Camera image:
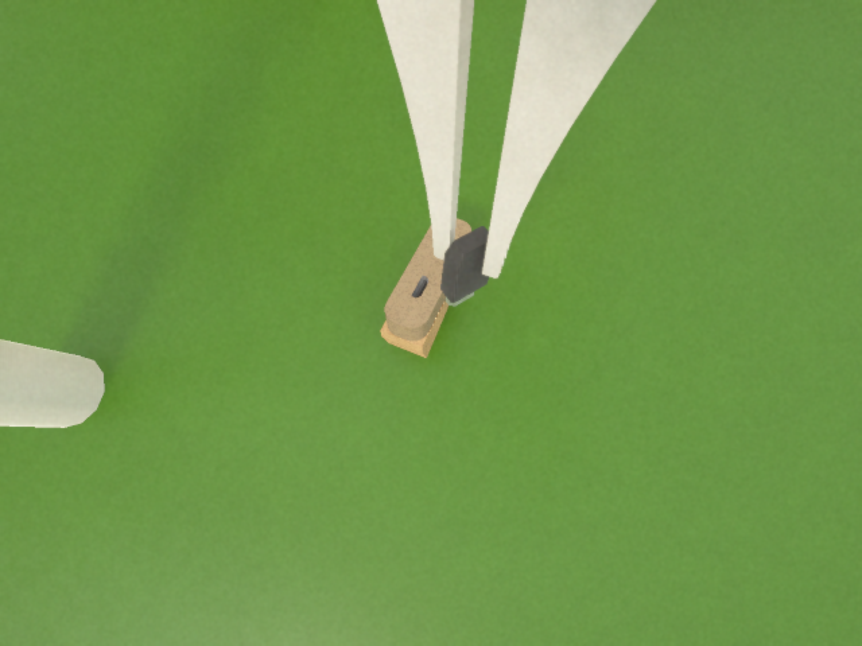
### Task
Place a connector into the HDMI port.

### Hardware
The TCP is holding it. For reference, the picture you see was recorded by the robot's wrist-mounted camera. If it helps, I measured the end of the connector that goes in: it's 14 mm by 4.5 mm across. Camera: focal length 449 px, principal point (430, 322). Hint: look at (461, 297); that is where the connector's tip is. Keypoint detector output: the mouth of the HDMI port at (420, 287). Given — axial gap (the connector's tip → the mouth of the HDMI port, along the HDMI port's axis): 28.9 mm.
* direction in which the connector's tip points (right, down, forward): [-0.05, 0.46, 0.89]
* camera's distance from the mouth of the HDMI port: 23.2 cm
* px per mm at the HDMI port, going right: 1.9
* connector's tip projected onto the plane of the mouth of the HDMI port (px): (457, 328)
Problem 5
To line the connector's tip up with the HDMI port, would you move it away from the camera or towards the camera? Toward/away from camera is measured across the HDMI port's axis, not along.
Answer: away
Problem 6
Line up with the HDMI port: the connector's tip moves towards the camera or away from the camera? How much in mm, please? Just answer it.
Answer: 24 mm away
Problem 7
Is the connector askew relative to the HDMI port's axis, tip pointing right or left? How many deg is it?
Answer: 3 degrees left
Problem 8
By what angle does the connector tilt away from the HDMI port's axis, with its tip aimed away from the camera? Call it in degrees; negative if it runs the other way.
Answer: 1
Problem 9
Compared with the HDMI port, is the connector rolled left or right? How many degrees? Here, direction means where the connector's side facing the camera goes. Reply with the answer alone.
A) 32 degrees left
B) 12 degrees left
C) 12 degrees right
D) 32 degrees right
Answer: A
